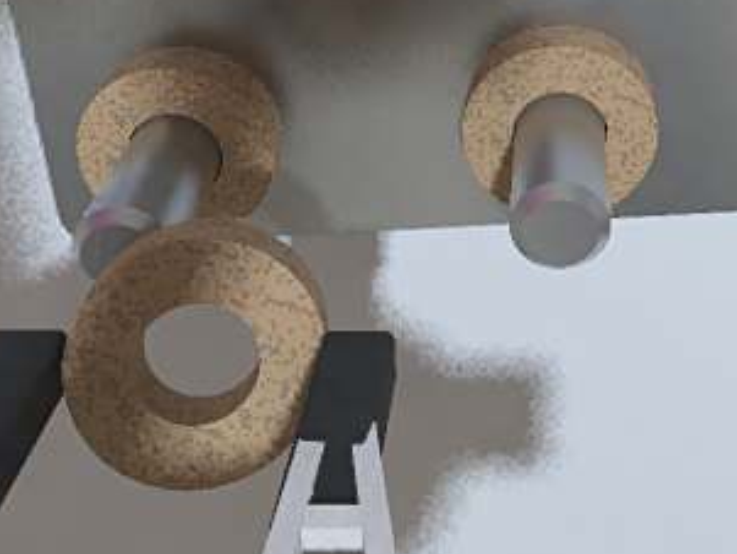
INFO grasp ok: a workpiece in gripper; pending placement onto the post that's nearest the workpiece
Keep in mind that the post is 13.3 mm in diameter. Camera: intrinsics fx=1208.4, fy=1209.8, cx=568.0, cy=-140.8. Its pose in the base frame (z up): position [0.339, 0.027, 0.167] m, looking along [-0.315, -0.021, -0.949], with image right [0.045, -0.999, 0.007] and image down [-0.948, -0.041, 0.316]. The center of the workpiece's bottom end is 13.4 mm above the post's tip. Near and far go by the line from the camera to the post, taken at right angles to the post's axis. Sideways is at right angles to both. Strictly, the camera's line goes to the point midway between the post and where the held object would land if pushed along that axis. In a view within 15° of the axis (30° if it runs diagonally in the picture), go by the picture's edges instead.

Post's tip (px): (119, 257)
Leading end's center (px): (205, 338)
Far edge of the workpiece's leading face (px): (152, 450)
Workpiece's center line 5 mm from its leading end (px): (199, 356)
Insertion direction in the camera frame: [-0.01, -0.32, 0.95]
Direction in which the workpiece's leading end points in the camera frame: [-0.16, -0.03, 0.99]
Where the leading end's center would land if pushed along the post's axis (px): (233, 266)
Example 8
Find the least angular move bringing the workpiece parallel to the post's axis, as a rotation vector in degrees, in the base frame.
[-8, -17, 0]
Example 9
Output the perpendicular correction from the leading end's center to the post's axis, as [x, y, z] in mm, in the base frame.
[0.8, 14.7, 0.0]
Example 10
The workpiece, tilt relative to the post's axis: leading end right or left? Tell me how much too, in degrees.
Left, 1°
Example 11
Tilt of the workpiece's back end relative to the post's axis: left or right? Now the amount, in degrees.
Right, 1°
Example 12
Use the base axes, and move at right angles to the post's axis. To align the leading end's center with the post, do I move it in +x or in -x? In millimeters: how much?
+x, 1 mm
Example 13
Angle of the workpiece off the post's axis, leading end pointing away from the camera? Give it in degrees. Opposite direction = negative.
19
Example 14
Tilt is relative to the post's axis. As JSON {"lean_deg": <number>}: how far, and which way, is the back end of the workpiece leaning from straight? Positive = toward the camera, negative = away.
{"lean_deg": 19}
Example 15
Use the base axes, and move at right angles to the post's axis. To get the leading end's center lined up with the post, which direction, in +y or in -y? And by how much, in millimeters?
+y, 15 mm
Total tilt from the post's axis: 19°
